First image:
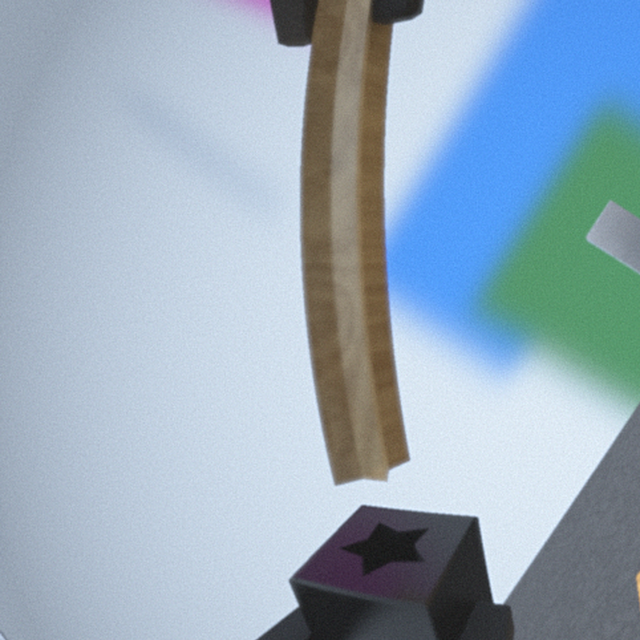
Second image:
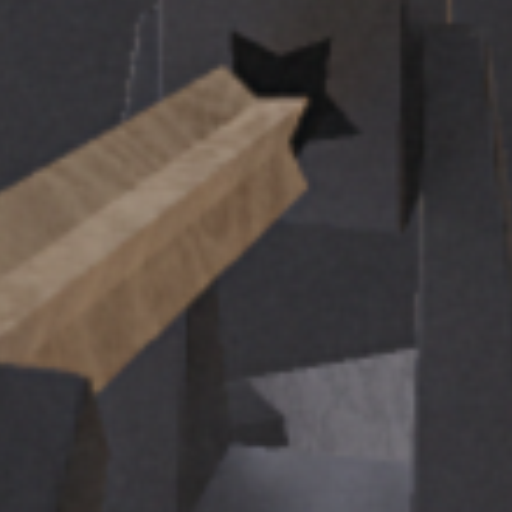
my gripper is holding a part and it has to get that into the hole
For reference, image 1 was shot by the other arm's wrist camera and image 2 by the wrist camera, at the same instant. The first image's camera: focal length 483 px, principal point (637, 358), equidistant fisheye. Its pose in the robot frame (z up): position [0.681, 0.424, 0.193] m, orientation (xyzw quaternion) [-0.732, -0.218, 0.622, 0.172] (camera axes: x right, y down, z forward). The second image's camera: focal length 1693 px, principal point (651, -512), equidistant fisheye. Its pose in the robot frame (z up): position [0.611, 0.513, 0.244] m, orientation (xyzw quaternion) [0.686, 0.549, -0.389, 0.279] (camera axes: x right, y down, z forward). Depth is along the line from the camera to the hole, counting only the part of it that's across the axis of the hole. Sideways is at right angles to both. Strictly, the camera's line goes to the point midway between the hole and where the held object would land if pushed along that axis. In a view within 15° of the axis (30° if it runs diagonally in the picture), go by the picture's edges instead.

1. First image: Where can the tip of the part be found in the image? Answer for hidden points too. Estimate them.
(368, 469)

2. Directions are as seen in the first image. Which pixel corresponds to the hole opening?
(386, 546)

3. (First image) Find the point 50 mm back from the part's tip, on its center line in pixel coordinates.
(346, 56)

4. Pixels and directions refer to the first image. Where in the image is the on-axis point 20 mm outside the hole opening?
(356, 399)

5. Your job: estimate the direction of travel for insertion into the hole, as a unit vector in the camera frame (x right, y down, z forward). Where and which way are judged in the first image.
[0.00, 0.98, 0.21]

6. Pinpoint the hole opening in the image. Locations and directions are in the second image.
(279, 101)

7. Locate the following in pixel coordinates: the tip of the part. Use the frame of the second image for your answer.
(246, 138)

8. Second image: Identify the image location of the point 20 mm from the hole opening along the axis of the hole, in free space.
(215, 169)

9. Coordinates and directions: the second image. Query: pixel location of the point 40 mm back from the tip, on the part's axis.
(31, 299)

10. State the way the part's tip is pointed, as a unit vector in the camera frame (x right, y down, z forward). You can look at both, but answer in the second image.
[0.04, 0.16, 0.99]

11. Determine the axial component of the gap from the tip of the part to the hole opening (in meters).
0.011 m

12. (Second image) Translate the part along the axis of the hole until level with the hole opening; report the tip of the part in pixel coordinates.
(279, 103)

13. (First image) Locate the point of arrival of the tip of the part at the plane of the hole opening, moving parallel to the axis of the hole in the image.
(386, 546)

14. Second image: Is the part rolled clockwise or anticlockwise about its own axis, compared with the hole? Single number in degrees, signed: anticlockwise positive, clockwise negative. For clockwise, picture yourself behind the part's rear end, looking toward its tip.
-17

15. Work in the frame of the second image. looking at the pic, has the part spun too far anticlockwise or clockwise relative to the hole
clockwise

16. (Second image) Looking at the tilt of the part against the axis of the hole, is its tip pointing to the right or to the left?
right

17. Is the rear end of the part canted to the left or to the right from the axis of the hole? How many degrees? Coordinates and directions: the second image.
left, 2 degrees

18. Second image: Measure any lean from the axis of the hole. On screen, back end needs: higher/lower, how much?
Lower, 2°

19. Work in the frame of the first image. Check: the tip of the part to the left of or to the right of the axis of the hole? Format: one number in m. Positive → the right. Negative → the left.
0.000
